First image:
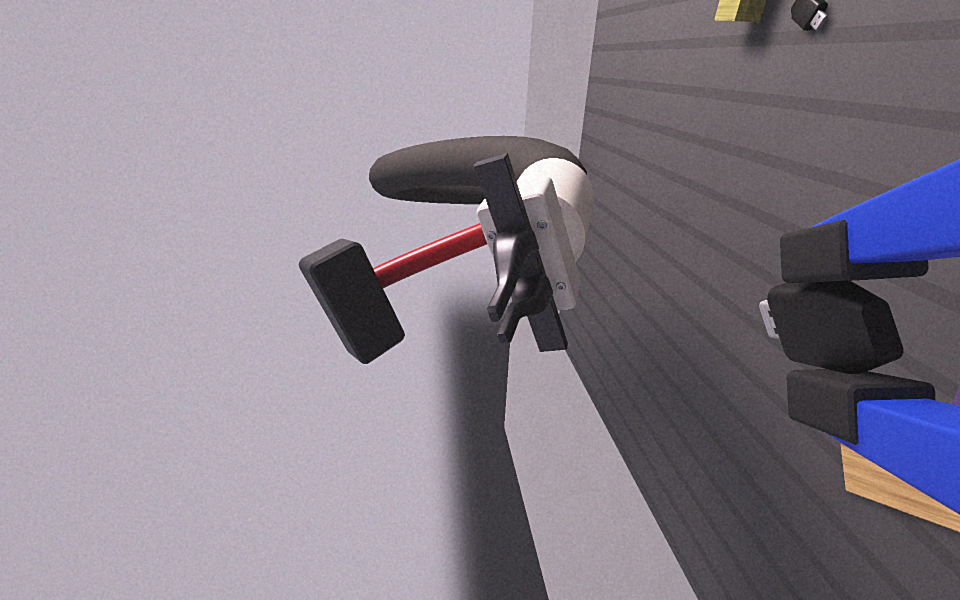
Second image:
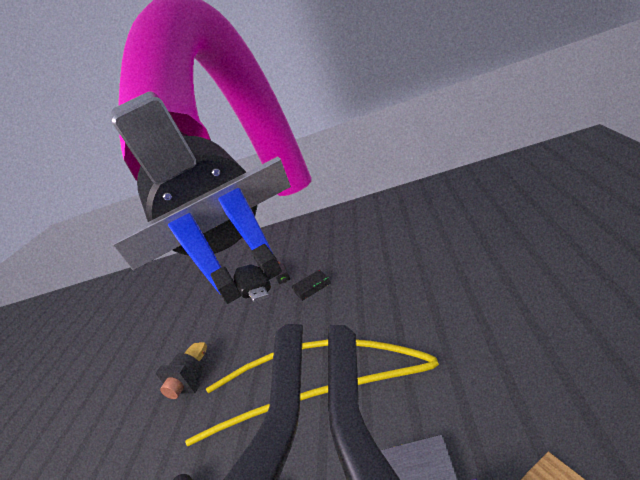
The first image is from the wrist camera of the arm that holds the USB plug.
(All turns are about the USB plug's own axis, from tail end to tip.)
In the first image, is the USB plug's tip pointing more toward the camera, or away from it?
Away
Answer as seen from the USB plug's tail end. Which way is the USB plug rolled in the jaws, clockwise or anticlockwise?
Anticlockwise
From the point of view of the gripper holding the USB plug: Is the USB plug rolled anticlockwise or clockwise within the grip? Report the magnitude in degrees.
Anticlockwise, 16.5°
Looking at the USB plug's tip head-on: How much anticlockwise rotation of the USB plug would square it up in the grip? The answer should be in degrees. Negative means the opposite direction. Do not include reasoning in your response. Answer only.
16.5
